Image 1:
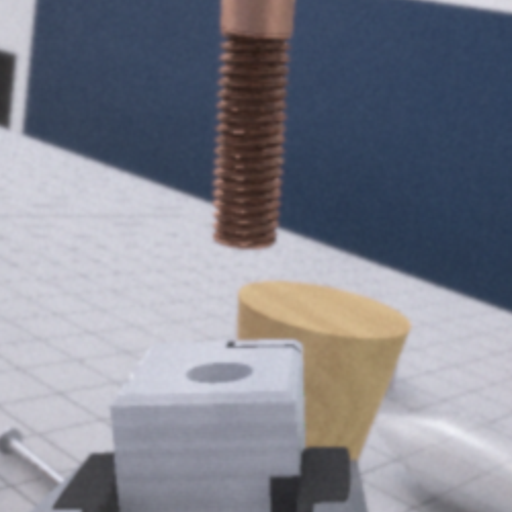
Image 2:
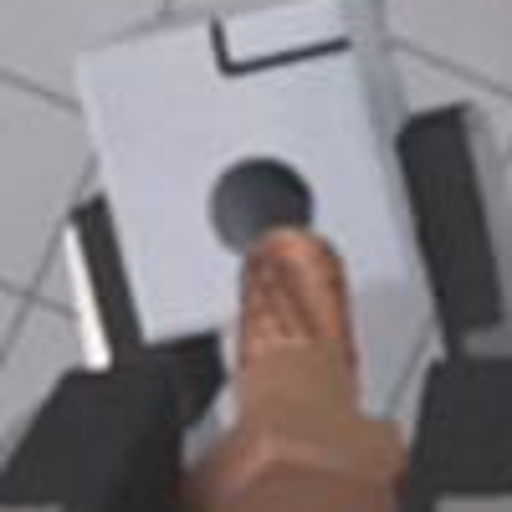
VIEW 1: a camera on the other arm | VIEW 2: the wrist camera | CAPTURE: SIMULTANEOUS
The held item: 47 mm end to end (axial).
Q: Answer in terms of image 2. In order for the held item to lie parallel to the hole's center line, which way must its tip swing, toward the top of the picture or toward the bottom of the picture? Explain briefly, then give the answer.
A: Tip at (292, 276)
30 mm back along its center line: (298, 435)
If it were straight, that would be at (223, 387)
The difference has a component of 49.9 px toward the bottom of the picture
At about 16.42 px/mm, that's 49.9 / 16.42 = 3.0 mm
Its tail end leans asin(3.0 / 30) = 6° that way, so its tip points toward the top of the picture
=> Down
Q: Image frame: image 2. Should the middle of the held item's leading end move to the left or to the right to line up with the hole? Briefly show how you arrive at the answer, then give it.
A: Tip at (292, 276), hole at (261, 209)
Gap along the axis ≈ 17.5 mm
Pushed straight in, it lands at (321, 228)
Its miss has a component of 59.9 px to the right
Scale that way ≈ 12.4 px/mm
Offset = 59.9 / 12.4 = 4.8 mm
=> Left
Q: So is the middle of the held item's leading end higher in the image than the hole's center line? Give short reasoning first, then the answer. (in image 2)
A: Tip at (292, 276), hole at (261, 209)
Gap along the axis ≈ 17.5 mm
Pushed straight in, it lands at (321, 228)
Its miss has a component of 19.6 px toward the bottom of the picture
Scale that way ≈ 12.19 px/mm
Offset = 19.6 / 12.19 = 1.6 mm
=> No
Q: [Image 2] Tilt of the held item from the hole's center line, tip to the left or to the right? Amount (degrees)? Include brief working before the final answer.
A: Tip at (292, 276)
30 mm back along its center line: (298, 435)
If it were straight, that would be at (223, 387)
The difference has a component of 72.9 px to the right
At about 16.89 px/mm, that's 72.9 / 16.89 = 4.3 mm
Its tail end leans asin(4.3 / 30) = 8° that way, so its tip points to the left
=> 8 degrees left
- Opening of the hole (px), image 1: (219, 372)
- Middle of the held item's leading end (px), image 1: (244, 240)
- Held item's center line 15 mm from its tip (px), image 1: (251, 114)
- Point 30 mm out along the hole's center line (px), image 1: (205, 134)
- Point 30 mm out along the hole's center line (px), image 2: (194, 294)
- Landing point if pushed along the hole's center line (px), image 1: (251, 378)
